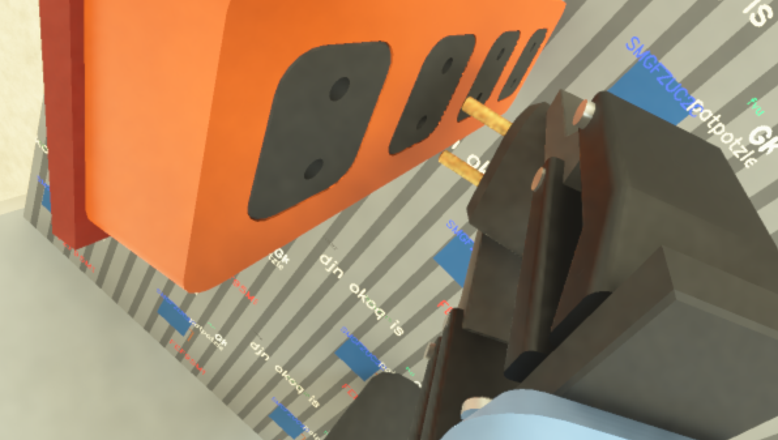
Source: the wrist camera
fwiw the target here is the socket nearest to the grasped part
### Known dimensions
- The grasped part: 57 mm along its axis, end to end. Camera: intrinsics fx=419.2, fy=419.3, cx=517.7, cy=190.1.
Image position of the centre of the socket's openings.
(434, 95)
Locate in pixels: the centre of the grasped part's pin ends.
(452, 129)
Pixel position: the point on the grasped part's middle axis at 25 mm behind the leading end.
(525, 176)
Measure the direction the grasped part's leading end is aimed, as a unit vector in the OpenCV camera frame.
[-0.84, -0.54, 0.04]
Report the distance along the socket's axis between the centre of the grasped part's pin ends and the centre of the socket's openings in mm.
9 mm
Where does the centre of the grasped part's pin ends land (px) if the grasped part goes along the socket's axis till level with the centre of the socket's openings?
(426, 112)
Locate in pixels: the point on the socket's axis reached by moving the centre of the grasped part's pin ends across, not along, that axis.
(460, 113)
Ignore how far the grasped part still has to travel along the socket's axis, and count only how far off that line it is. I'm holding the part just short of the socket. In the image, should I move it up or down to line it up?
up
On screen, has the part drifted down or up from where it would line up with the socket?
Down
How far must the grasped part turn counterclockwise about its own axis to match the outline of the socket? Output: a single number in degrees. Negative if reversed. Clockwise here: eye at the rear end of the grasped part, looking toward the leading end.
-4
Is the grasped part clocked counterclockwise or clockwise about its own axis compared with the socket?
counterclockwise
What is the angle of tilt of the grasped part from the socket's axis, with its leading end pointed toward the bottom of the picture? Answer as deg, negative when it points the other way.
+1
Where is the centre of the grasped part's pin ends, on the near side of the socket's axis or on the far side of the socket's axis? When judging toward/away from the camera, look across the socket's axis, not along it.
far side
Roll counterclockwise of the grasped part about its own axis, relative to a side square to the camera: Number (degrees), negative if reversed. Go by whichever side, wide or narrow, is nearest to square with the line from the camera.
+30
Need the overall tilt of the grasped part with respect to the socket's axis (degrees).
2°
